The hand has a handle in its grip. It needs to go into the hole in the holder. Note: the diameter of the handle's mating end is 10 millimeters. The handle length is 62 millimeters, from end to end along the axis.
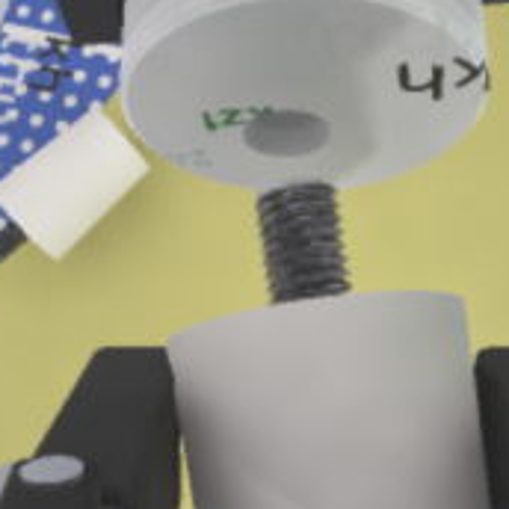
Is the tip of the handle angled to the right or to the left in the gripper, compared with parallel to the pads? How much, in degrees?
8° left

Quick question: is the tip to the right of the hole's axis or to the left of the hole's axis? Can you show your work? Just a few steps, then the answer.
Tip at [294, 192], hole at [286, 134]
Gap along the axis ≈ 8.7 mm
Pushed straight in, it lands at [293, 126]
Its miss has a component of 7.5 px to the right
Scale that way ≈ 8.32 px/mm
Offset = 7.5 / 8.32 = 0.9 mm
=> right

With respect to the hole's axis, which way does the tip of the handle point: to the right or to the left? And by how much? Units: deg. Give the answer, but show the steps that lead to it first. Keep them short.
Tip at [294, 192]
30 mm back along its center line: [333, 452]
If it were straight, that would be at [298, 450]
The difference has a component of 36.0 px to the right
At about 9.41 px/mm, that's 36.0 / 9.41 = 3.8 mm
Its tail end leans asin(3.8 / 30) = 7° that way, so its tip points to the left
=> 7° left

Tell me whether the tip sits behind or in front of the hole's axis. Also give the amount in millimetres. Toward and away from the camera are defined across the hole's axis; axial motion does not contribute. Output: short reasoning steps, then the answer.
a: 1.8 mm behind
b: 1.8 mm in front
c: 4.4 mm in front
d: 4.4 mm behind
Tip at [294, 192], hole at [286, 134]
Gap along the axis ≈ 8.7 mm
Pushed straight in, it lands at [293, 126]
Its miss has a component of 7.7 px toward the viewer
Scale that way ≈ 4.34 px/mm
Offset = 7.7 / 4.34 = 1.8 mm
=> b

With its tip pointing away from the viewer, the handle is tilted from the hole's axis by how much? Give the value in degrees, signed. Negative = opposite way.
-9

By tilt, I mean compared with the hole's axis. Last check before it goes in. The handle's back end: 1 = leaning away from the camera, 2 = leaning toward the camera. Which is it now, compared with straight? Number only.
1

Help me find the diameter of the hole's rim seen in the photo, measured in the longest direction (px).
90

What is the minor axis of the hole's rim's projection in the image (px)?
47

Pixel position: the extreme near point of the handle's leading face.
[295, 178]

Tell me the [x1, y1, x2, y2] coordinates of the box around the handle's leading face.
[253, 177, 335, 205]

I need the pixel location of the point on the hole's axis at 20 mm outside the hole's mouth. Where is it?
[288, 288]
